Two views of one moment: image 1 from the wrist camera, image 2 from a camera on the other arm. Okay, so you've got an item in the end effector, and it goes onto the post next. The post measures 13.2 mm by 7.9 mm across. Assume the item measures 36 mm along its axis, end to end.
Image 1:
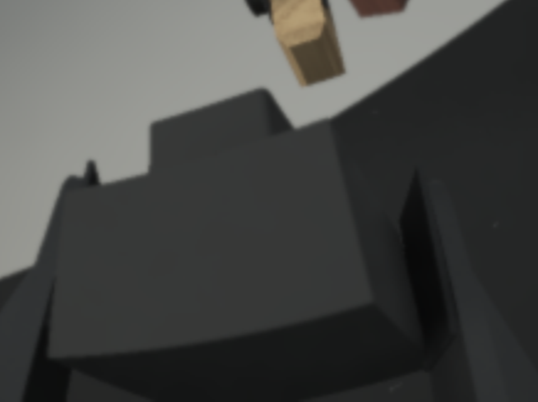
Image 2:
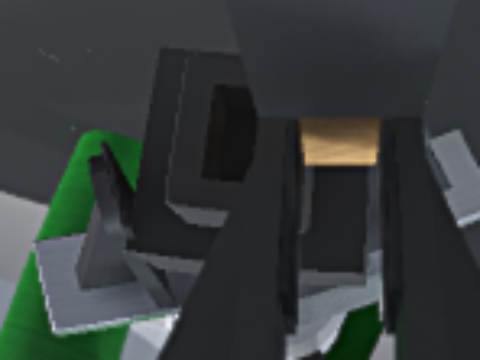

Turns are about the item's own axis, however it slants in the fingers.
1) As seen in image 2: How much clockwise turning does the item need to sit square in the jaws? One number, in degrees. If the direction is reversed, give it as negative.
-23
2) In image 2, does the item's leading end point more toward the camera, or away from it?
Toward
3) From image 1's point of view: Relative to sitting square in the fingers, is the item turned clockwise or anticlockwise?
Anticlockwise
